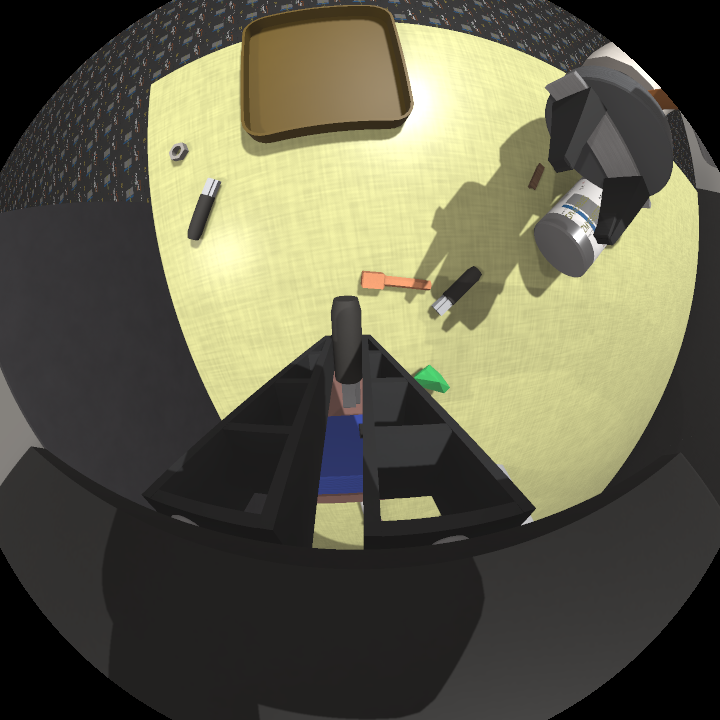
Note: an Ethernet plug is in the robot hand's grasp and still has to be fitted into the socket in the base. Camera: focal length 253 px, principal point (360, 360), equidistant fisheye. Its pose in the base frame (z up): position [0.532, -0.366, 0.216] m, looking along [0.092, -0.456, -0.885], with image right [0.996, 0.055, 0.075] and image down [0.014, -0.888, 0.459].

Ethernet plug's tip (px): (350, 401)
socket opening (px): (366, 430)
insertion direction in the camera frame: [0.02, 0.89, 0.46]
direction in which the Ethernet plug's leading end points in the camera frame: [0.02, 0.89, 0.46]

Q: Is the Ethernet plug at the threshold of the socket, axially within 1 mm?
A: no
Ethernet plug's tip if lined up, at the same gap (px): (365, 396)
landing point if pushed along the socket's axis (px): (351, 435)

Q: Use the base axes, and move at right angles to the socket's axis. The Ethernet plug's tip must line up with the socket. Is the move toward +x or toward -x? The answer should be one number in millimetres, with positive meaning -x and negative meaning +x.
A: -8.7

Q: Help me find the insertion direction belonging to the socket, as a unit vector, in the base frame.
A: [0.07, -1.00, 0.00]

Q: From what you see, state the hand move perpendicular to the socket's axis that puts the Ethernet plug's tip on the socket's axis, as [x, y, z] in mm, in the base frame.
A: [8.7, 0.6, -3.6]

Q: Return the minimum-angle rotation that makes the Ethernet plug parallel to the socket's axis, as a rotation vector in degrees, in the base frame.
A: [0, 0, 0]

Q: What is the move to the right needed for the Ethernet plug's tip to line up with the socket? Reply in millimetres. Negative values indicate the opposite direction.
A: 8.6

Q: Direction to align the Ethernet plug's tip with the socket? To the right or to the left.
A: right

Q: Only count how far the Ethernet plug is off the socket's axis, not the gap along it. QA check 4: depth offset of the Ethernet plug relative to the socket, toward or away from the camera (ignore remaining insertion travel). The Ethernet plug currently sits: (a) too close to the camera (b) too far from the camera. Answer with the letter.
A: a

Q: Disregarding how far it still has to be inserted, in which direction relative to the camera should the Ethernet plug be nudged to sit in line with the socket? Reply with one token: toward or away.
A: away
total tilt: 0°
